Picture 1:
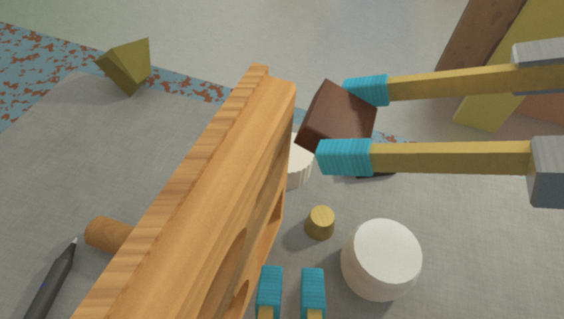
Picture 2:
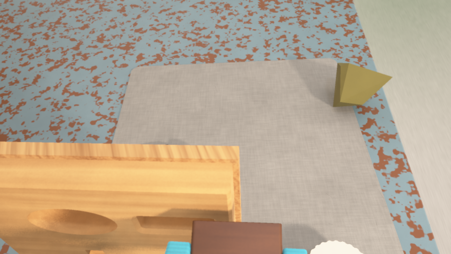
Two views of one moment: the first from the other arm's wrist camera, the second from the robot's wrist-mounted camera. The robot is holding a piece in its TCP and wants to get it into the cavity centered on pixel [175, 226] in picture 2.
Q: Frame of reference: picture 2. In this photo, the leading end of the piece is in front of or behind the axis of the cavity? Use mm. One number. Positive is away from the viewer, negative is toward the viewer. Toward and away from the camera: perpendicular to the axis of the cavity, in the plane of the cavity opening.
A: -21.7
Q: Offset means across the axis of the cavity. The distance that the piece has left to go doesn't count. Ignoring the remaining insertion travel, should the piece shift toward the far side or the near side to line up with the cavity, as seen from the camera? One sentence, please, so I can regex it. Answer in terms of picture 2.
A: It should shift toward the far side.
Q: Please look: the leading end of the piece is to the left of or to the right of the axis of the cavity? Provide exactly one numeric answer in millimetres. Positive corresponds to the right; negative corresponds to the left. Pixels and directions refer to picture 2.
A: +27.6
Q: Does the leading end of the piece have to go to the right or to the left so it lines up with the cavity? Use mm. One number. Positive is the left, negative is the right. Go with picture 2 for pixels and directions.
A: +27.6
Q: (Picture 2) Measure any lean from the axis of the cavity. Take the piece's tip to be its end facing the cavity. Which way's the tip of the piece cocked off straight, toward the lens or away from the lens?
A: Toward
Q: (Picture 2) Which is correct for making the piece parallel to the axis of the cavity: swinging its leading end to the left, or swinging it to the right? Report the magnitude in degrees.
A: 3° right
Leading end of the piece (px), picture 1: (310, 108)
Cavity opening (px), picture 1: (272, 175)
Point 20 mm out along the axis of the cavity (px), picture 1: (314, 188)
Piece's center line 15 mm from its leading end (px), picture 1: (337, 124)
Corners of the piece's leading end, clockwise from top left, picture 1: (326, 76), (305, 125), (292, 143), (313, 95)
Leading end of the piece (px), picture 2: (236, 224)
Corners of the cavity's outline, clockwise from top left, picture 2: (134, 217), (213, 220), (215, 234), (140, 231)
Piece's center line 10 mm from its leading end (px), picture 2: (236, 248)
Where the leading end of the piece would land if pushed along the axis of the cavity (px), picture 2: (237, 210)
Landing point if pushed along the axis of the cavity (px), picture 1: (297, 105)
